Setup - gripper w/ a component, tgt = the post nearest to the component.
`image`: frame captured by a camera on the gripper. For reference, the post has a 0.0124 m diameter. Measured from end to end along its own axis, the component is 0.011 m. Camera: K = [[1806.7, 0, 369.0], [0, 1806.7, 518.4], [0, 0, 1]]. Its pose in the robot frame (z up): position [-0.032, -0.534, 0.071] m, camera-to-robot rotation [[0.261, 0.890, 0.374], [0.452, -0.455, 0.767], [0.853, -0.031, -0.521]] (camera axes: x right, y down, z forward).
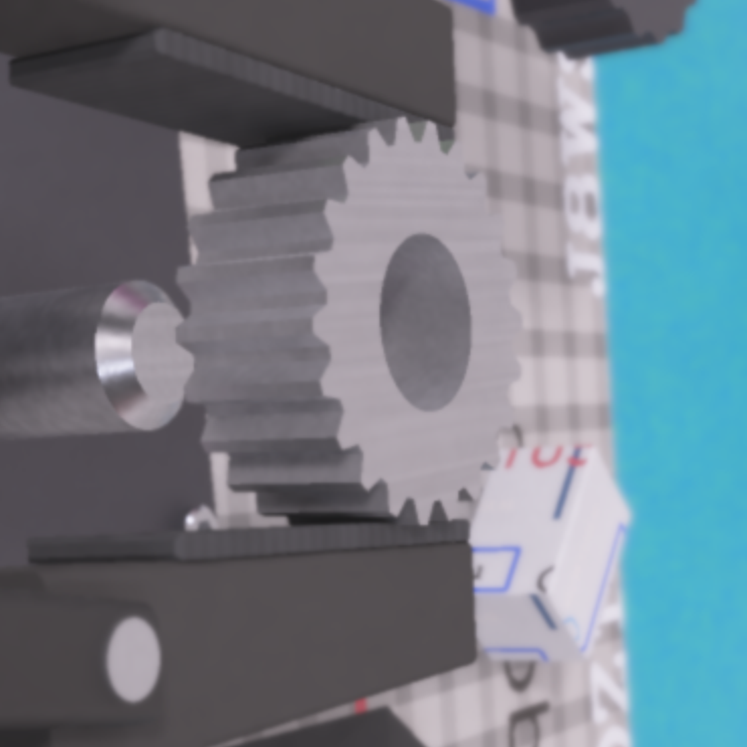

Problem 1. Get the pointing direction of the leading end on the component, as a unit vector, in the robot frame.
[-0.01, 0.04, -1.00]
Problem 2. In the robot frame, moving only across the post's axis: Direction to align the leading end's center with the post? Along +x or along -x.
+x
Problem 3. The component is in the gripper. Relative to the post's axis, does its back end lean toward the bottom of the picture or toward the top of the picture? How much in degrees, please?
1.5 degrees down
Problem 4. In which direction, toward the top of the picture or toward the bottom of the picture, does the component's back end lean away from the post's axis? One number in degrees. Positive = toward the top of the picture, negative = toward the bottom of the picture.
-1.5
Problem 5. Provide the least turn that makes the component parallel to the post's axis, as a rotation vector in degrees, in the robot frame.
[-2, -1, 0]
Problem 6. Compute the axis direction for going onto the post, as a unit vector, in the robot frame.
[0.00, 0.00, -1.00]
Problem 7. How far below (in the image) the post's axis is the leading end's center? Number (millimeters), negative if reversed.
-0.6
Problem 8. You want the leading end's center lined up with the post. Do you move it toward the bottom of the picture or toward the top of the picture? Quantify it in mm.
0.6 mm down
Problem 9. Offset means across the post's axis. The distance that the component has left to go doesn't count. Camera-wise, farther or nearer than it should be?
Nearer
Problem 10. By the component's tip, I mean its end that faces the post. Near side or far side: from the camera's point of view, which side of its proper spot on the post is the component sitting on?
Near side
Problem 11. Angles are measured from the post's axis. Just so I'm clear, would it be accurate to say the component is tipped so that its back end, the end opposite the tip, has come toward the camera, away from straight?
Yes
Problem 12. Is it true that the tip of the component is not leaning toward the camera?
Yes
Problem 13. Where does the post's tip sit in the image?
(163, 353)
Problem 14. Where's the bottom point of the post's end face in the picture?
(169, 403)
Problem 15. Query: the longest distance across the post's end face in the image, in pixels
102
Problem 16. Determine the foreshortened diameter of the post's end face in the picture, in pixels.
62
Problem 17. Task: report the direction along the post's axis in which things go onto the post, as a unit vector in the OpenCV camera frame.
[-0.85, 0.03, 0.52]
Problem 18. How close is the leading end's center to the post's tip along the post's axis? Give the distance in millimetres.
16.0 mm
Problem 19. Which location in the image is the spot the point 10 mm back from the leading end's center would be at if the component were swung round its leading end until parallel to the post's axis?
(411, 320)
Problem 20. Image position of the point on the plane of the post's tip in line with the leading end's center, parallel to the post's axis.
(131, 349)
